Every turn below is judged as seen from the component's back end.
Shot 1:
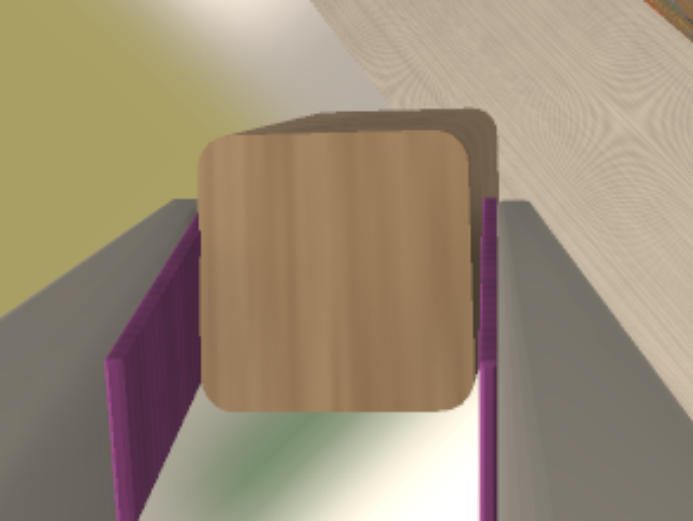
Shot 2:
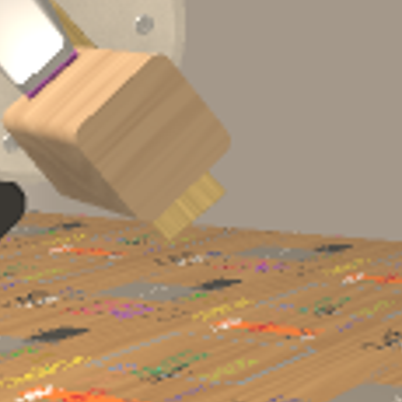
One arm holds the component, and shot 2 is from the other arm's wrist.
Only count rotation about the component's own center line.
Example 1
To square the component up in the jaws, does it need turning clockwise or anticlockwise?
clockwise
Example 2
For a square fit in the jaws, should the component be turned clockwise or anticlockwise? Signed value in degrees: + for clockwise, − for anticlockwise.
2
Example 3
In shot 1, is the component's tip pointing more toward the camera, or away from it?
away
